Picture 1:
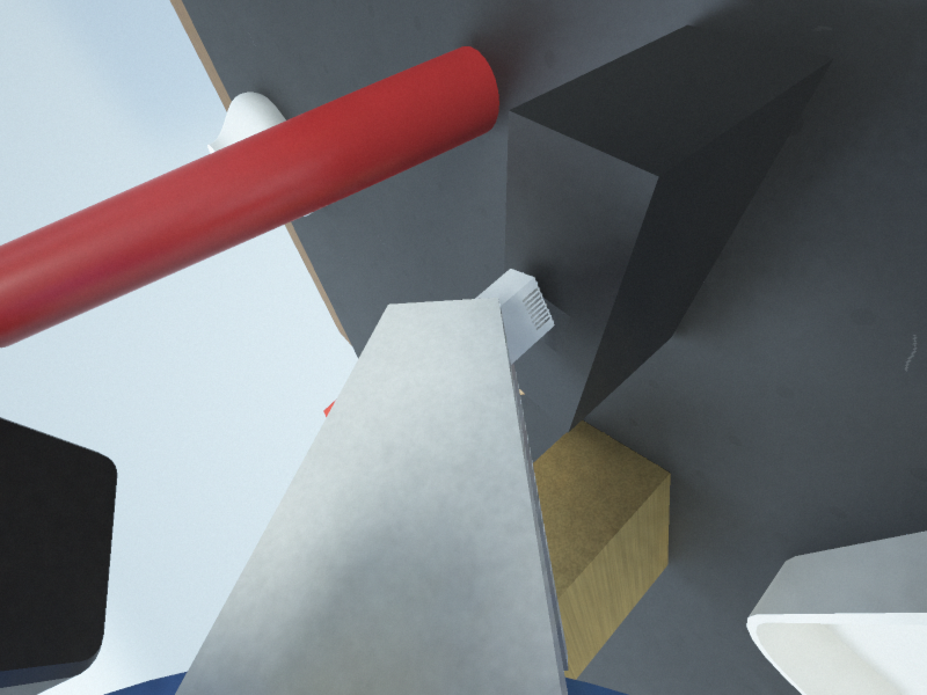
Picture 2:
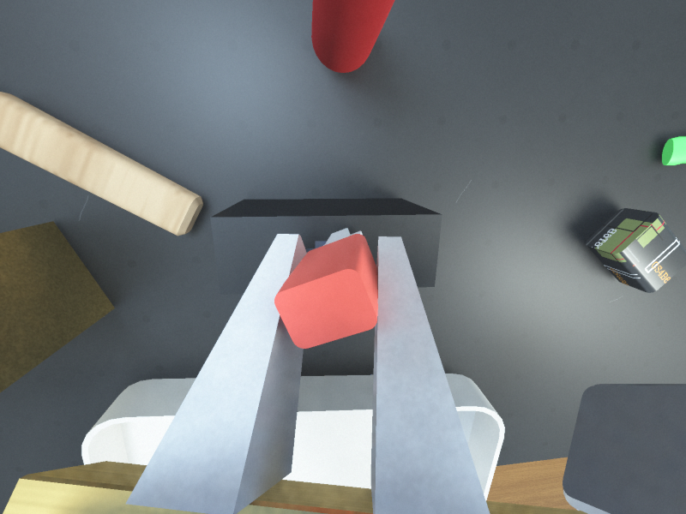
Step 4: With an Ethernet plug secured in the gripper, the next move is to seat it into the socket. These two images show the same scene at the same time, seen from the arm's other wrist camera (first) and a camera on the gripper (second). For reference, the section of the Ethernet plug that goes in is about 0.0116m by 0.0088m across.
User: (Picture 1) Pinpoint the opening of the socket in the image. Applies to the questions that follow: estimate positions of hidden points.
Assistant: (551, 327)
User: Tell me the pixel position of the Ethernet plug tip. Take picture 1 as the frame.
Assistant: (533, 296)
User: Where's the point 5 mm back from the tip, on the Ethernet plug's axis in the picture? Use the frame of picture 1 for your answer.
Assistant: (514, 313)
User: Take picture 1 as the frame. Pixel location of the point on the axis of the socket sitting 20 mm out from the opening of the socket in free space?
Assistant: (473, 387)
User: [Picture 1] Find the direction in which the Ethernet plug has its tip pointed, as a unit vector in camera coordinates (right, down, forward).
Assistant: [0.74, -0.65, 0.17]
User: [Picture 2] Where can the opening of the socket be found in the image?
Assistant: (324, 259)
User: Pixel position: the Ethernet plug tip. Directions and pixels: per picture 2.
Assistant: (346, 247)
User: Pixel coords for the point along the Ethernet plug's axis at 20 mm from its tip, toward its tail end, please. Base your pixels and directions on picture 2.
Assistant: (339, 269)
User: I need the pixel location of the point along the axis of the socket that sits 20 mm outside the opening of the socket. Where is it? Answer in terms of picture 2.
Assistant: (328, 285)
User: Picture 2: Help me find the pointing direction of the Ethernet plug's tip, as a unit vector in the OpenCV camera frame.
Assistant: [0.10, -0.29, 0.95]
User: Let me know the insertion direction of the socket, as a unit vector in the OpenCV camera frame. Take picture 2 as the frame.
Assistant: [-0.10, -0.30, 0.95]
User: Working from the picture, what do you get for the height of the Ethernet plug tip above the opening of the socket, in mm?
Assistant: 1.4
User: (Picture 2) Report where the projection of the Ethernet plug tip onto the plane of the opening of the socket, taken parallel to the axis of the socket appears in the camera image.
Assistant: (346, 246)
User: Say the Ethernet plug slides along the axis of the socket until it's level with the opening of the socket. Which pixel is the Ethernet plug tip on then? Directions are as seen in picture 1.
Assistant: (539, 292)
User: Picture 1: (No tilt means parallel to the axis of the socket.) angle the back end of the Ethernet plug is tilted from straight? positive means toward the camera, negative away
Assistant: -10°
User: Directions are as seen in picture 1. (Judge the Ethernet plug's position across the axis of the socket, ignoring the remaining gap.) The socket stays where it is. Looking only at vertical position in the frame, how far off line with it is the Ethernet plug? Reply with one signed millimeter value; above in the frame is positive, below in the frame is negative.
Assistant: +6.6 mm
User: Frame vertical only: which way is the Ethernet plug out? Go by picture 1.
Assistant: Toward the top
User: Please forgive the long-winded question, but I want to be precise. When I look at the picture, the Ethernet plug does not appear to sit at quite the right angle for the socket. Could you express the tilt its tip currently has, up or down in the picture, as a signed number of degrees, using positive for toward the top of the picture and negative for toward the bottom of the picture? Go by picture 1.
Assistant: +5°
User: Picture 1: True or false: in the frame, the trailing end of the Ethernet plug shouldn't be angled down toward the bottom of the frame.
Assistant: True
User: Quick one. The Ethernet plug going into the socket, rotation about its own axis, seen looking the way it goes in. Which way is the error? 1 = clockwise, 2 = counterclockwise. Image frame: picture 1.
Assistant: 2
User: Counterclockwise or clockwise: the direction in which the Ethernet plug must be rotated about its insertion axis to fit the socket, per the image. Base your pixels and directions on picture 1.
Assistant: clockwise
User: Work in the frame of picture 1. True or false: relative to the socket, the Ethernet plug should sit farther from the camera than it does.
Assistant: True
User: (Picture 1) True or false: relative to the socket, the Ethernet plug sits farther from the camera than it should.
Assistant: False
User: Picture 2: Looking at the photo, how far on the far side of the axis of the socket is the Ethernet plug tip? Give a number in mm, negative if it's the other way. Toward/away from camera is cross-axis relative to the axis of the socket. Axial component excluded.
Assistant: -2.3
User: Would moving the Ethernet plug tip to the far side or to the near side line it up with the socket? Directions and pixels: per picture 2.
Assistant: far side
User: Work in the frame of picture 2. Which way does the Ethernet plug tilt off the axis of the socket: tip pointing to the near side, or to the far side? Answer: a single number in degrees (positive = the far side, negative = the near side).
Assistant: +3
